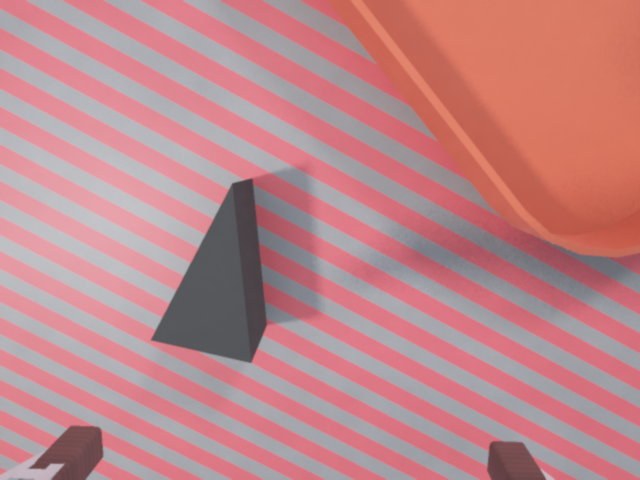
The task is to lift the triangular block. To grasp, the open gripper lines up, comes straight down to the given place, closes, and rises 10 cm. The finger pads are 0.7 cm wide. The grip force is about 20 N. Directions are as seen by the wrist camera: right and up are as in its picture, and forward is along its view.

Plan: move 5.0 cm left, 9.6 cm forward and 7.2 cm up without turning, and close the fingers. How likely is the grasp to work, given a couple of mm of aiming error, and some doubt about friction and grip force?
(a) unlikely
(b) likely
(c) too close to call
b
